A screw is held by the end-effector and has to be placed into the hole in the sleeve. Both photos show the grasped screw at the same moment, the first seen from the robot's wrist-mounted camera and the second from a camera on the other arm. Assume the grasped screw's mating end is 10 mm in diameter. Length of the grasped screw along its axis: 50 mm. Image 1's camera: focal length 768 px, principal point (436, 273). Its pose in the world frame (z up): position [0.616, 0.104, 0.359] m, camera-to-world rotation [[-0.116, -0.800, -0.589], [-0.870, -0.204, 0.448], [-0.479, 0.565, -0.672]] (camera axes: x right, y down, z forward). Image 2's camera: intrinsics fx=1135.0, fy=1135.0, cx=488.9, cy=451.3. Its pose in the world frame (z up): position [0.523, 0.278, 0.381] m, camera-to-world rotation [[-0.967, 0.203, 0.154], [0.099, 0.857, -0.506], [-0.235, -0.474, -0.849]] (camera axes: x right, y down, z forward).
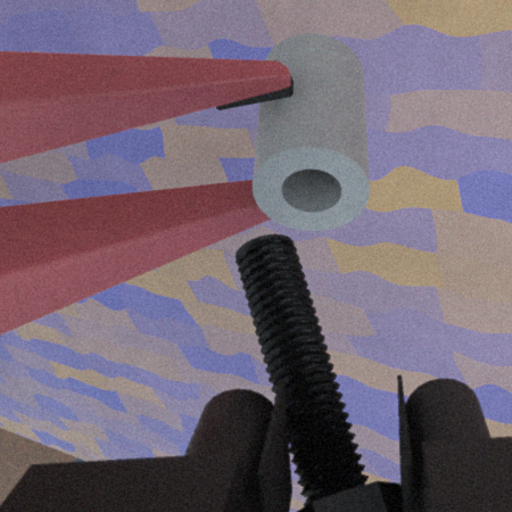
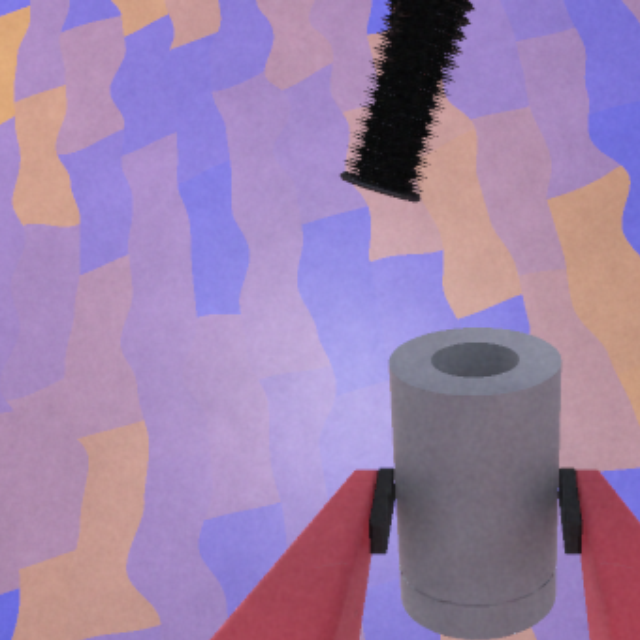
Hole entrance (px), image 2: (475, 359)
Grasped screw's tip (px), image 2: (379, 190)
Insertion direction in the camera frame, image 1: [-0.09, -0.76, 0.64]
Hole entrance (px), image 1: (311, 191)
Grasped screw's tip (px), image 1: (264, 249)
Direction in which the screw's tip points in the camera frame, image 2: [-0.29, 0.92, 0.25]
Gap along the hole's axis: 23.2 mm
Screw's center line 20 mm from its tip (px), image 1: (297, 360)
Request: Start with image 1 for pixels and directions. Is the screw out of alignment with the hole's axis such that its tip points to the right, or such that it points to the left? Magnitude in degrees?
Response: 17 degrees left
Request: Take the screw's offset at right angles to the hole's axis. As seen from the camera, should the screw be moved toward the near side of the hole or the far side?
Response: far
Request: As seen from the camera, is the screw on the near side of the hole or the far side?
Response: near
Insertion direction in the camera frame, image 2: [0.01, 0.88, 0.47]
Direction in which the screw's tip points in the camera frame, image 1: [-0.34, -0.86, 0.38]
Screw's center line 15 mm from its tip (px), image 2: (415, 59)
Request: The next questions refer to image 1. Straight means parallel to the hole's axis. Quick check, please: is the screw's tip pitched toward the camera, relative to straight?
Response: Yes
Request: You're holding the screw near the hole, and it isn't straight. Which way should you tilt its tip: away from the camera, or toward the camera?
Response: away
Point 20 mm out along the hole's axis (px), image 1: (310, 270)
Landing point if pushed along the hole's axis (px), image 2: (389, 374)
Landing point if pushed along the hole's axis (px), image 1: (271, 153)
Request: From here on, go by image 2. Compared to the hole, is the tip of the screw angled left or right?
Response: Left.
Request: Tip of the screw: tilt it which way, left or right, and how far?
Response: 18° to the right
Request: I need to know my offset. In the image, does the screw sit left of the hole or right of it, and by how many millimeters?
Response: Left of it, 10.9 mm
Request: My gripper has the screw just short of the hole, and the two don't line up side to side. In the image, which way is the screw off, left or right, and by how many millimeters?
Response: Left, 10.9 mm
